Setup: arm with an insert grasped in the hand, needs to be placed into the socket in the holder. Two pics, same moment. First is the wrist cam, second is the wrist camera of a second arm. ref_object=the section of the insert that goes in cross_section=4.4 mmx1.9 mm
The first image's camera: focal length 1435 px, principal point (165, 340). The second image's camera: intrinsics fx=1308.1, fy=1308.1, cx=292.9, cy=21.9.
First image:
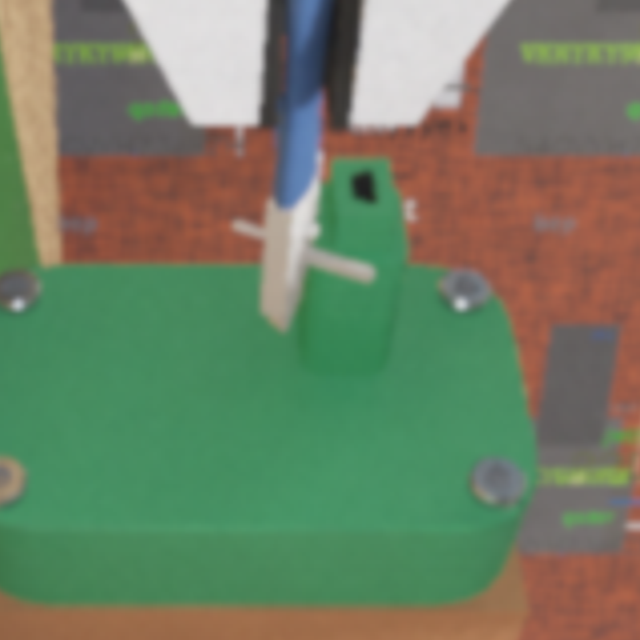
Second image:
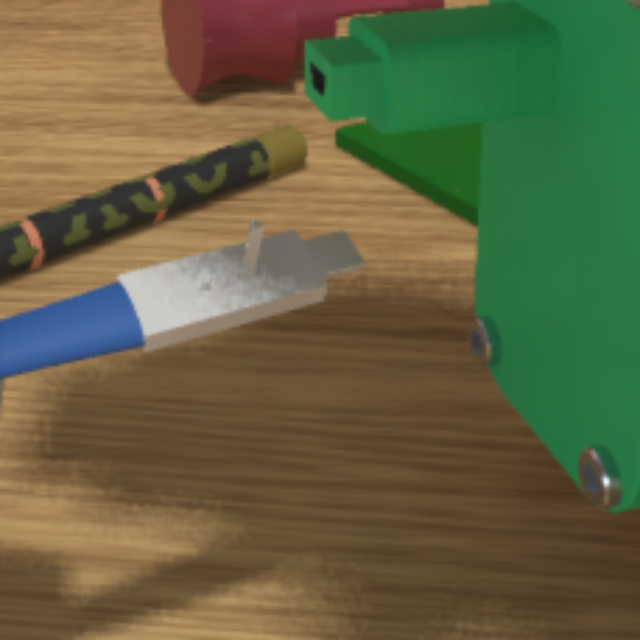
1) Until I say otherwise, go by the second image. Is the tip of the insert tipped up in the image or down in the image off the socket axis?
up
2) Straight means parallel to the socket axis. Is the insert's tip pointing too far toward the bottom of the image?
No
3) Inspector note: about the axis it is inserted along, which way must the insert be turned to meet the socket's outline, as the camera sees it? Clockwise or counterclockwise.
counterclockwise
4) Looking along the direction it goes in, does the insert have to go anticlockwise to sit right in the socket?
Yes
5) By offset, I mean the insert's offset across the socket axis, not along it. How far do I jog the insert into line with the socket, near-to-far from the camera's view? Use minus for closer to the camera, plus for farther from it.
+13.9 mm
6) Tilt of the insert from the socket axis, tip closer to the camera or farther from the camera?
farther
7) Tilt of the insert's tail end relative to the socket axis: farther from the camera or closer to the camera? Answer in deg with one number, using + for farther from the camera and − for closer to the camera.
-8
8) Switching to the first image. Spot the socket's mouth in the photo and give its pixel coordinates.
(363, 186)
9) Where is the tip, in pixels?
(283, 311)
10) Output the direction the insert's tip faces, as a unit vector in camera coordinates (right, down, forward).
[0.03, 0.49, 0.87]
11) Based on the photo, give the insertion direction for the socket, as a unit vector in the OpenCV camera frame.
[0.00, 0.62, 0.78]
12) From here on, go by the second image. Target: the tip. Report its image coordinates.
(353, 252)
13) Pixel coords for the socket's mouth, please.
(317, 80)
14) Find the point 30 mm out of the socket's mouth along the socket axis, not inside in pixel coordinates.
(29, 111)
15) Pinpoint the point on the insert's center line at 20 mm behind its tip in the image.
(151, 307)
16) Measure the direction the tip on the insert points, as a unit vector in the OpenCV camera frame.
[0.89, -0.16, 0.42]
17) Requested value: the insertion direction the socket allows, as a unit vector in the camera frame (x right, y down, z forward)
[0.95, -0.09, 0.29]
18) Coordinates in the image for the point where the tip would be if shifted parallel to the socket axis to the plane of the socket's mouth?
(384, 247)
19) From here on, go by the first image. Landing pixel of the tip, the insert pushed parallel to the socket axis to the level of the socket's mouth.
(281, 332)
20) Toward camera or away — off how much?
21.2 mm toward the camera.
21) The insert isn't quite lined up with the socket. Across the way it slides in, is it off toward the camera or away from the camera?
toward
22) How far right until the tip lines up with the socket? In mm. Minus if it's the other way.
6.3
